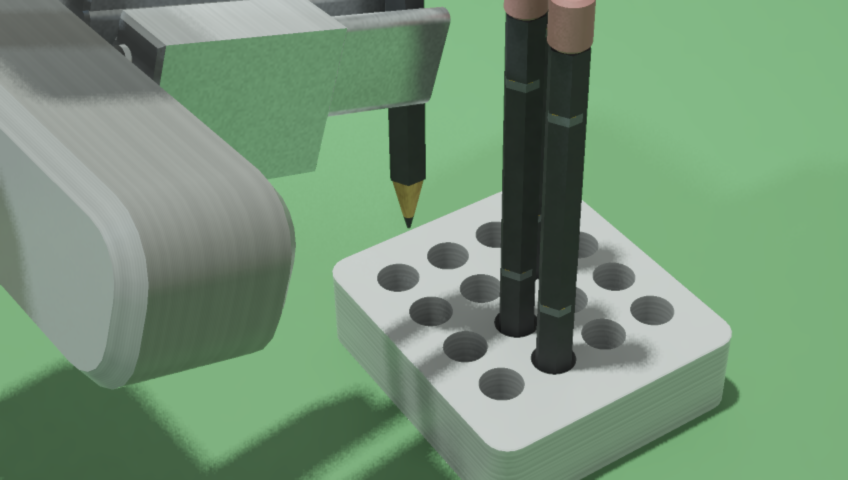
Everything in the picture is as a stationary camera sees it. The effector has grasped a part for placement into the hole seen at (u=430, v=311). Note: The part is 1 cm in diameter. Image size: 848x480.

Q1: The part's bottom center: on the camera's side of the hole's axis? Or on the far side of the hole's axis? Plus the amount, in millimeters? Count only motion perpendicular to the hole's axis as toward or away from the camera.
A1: Camera's side, 3.6 mm
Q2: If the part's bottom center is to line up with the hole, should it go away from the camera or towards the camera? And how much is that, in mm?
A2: Away, 3.6 mm
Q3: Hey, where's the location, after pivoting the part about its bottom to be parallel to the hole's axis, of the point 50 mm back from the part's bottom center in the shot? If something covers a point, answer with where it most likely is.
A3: [403, 60]
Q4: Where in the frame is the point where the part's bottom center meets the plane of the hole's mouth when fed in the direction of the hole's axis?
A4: [411, 321]
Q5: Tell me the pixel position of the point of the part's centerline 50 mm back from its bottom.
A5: [405, 61]
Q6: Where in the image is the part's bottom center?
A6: [408, 227]
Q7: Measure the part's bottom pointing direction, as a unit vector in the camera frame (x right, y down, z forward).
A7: [0.01, 0.75, 0.66]
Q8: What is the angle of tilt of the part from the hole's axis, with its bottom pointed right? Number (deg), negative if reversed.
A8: -0.5
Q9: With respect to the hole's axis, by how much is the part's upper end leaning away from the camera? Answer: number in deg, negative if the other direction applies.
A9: -0.6
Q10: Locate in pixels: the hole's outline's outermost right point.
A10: [452, 310]
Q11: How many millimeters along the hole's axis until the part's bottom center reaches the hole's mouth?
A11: 32.3 mm
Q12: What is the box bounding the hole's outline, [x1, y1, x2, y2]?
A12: [409, 296, 452, 326]
